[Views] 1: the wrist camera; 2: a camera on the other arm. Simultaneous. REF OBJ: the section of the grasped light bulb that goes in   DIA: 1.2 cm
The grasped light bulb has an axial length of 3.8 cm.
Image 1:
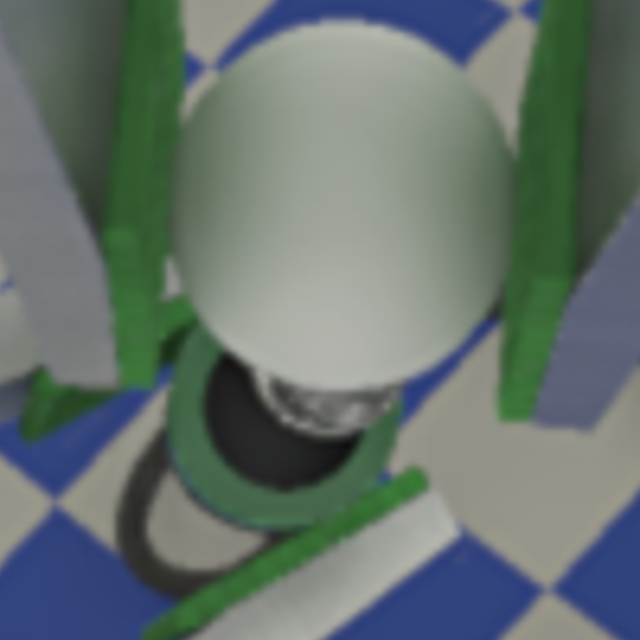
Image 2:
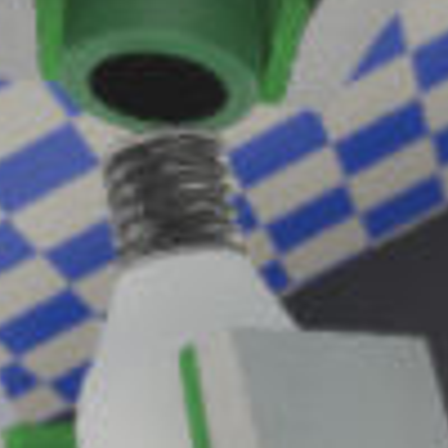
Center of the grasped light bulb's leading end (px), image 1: (328, 363)
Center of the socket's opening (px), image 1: (285, 407)
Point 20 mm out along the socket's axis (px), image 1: (303, 386)
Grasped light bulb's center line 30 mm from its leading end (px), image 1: (344, 182)
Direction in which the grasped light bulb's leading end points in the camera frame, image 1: [-0.03, 0.18, 0.98]
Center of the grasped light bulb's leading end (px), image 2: (162, 148)
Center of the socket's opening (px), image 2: (157, 89)
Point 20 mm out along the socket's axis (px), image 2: (130, 292)
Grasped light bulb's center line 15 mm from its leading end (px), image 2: (188, 305)
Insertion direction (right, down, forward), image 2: [0.11, -0.93, 0.34]
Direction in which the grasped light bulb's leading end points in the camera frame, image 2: [-0.16, -0.96, 0.21]
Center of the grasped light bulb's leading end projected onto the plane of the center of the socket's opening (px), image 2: (166, 113)
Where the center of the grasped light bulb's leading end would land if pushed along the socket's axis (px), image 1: (325, 368)

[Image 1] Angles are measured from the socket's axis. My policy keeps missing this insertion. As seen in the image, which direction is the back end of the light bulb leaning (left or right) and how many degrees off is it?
Left, 2 degrees

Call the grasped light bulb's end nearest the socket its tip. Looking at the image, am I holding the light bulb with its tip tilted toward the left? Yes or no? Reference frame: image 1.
No

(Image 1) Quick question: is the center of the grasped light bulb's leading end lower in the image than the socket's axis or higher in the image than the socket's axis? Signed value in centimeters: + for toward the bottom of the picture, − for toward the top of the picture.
-0.3

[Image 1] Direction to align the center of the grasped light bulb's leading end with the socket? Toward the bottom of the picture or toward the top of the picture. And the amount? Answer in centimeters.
Down, 0.3 cm

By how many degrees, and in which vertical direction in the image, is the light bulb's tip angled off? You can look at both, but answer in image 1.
17° down

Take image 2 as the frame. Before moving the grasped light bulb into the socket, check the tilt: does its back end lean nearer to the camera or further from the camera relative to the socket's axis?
Further

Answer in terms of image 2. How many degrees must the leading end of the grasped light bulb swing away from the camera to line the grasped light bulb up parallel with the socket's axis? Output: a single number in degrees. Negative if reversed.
+6
